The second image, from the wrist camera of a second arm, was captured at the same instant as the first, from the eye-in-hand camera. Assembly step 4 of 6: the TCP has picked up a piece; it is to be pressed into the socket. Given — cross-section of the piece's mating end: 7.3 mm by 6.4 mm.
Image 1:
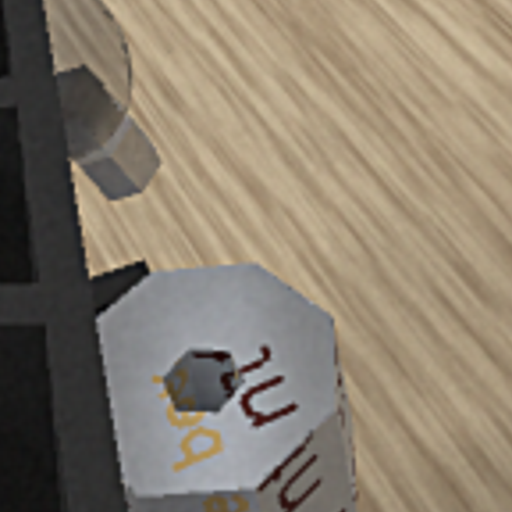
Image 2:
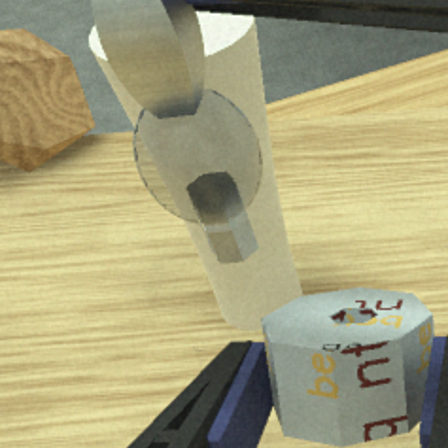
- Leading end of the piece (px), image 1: [131, 171]
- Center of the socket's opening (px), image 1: [202, 380]
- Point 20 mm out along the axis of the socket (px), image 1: [164, 228]
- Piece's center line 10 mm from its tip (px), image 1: [77, 108]
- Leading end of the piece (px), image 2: [236, 250]
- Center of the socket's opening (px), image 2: [353, 315]
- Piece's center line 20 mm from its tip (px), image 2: [192, 137]
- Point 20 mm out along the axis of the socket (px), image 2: [340, 190]
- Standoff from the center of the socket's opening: 10.8 mm
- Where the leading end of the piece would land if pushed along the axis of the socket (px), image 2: [245, 316]
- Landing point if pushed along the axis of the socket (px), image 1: [151, 249]

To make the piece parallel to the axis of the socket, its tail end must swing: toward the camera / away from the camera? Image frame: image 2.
Away

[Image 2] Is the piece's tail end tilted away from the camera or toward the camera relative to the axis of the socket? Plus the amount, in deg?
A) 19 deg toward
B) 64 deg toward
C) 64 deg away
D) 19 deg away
A

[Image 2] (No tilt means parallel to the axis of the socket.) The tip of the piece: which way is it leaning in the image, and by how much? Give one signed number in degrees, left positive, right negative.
-9°

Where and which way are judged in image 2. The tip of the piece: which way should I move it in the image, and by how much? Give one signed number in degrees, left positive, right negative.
9°

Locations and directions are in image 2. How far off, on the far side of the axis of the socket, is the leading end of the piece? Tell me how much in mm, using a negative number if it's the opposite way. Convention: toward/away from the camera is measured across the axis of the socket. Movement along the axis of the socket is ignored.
5.4

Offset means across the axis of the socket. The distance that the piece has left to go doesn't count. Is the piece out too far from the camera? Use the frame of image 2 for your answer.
Yes

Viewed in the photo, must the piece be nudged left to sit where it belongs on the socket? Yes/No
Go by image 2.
No

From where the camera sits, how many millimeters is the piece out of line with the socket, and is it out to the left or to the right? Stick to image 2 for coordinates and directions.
16.5 mm, to the left

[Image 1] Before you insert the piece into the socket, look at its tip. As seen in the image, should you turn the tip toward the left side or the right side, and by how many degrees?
The left side, 21 degrees

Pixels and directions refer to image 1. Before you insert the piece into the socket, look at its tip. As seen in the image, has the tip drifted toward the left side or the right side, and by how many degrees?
The right side, 21 degrees
